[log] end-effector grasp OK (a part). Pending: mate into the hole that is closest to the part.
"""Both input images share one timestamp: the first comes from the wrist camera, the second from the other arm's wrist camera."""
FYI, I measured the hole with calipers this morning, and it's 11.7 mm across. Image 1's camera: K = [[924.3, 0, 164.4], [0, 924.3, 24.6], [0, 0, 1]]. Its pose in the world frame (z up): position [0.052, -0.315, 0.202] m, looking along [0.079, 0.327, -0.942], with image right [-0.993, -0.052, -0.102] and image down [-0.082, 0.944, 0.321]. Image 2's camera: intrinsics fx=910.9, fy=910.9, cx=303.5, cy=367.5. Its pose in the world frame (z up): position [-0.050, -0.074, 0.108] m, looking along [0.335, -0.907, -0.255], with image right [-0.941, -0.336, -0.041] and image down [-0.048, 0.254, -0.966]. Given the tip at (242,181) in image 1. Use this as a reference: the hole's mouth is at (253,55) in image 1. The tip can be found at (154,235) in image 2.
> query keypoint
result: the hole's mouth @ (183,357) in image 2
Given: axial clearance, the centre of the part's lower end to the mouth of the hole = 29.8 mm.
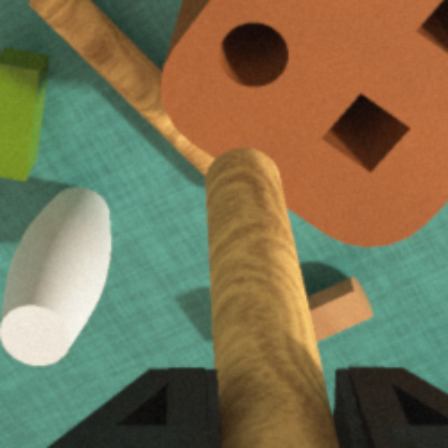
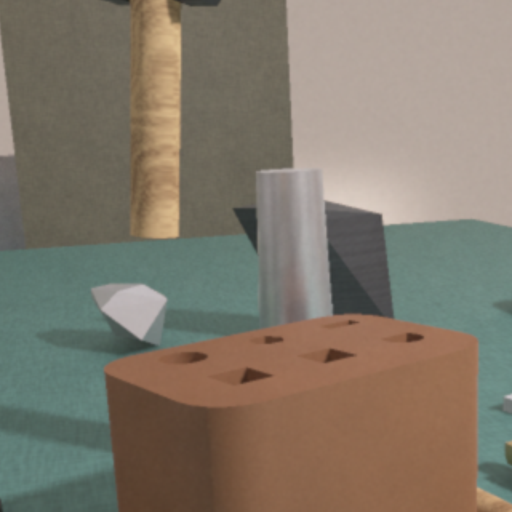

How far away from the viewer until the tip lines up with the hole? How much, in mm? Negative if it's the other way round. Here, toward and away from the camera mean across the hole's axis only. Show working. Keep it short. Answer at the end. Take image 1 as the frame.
Image 1: tip at (242,181), hole at (253,55)
Image 2: tip at (154,235), hole at (183,357)
Let g be the gap along the axis, d the offset away from image 1's camera, and s the offset to the right in image 1
s ≈ -0.9 mm
In image 1 it looks 17.8 mm out along the axis: 0.35 g + 0.94 d + 0.01 s = 17.8
In image 2 it looks 27.4 mm out along the axis: 0.97 g - 0.21 d - 0.1 s = 27.4
Solving: g = 29.9 mm, d = 7.8 mm
Answer: -7.8

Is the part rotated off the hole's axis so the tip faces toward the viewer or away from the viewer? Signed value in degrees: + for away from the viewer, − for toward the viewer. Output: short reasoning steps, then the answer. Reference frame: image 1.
If it were straight, the part would be seen about 28° from end-on
It's seen about 27° from end-on
Its tail end leans 28 - 27 = 1° toward the viewer, so its tip points away from the viewer
Answer: 1

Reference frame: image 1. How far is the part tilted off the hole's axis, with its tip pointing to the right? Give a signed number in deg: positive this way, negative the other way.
-5
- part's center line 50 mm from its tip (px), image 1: (277,439)
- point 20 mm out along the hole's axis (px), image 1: (252,102)
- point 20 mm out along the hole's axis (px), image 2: (176,273)
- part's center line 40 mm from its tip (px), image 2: (155,43)
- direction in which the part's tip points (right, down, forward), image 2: [-0.05, 0.97, 0.25]
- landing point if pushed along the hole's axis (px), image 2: (165,366)
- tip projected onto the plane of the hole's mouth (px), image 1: (246,97)

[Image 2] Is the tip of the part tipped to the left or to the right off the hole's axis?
left
